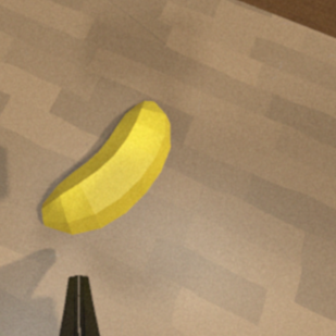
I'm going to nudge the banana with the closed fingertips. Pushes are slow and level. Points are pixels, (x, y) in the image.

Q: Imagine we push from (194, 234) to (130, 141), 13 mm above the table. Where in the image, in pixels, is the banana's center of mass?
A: (117, 168)

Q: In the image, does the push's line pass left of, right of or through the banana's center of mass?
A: Right of it

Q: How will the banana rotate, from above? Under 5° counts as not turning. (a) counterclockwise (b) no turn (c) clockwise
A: a
